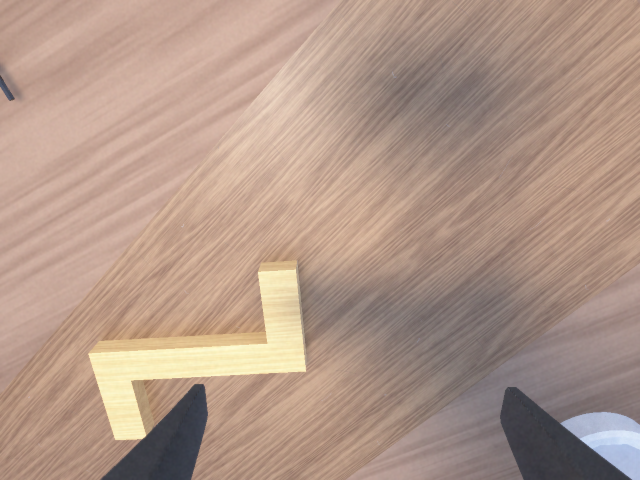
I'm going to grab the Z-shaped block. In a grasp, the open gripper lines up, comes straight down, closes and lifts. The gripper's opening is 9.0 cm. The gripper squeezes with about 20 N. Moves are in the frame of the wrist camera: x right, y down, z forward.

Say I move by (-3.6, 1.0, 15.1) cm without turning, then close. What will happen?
It's held firmly, and lifts cleanly.

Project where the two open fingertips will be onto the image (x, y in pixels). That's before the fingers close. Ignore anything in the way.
(213, 328) and (348, 329)

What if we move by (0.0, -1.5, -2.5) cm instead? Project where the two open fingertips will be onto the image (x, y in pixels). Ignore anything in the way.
(178, 377) and (547, 381)
